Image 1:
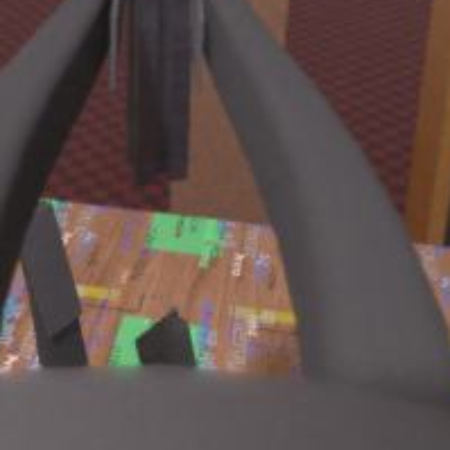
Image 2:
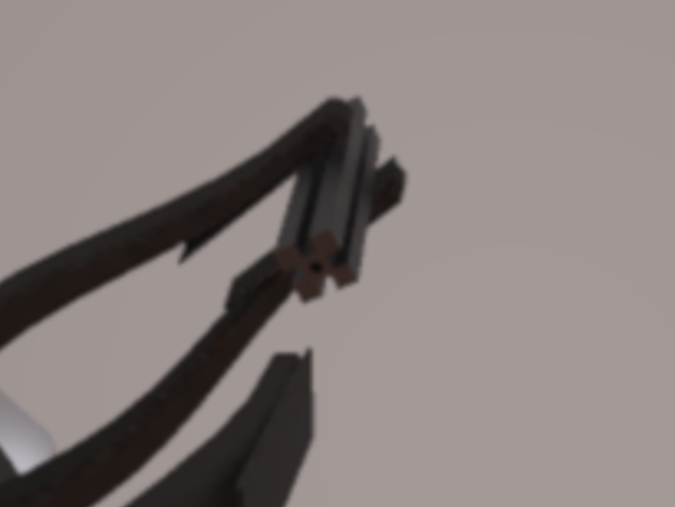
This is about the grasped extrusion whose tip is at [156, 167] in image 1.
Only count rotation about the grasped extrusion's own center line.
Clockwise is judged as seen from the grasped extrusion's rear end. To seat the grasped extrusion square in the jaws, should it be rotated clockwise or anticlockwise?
clockwise
